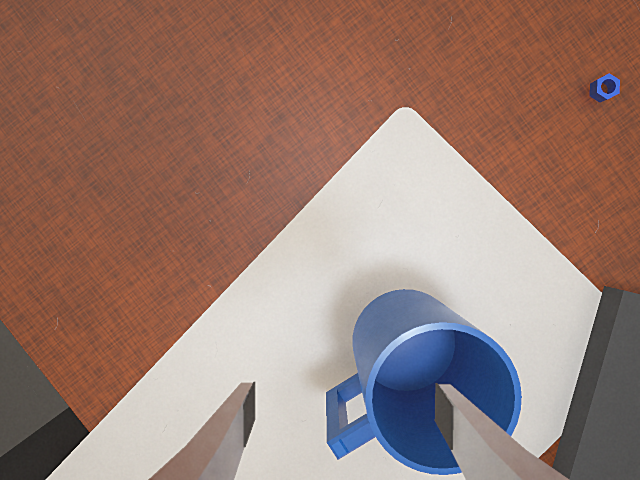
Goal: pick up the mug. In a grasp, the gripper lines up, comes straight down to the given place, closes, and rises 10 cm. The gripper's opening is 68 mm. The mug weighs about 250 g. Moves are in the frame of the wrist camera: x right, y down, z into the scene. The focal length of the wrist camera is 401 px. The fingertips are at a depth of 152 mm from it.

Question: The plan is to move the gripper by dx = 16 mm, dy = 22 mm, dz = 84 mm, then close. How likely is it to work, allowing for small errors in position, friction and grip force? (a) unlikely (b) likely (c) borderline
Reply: b

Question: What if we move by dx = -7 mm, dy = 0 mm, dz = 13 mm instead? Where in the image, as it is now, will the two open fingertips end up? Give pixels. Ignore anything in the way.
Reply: (244, 387) and (409, 389)

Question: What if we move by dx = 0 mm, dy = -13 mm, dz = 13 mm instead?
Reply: (260, 356) and (425, 357)
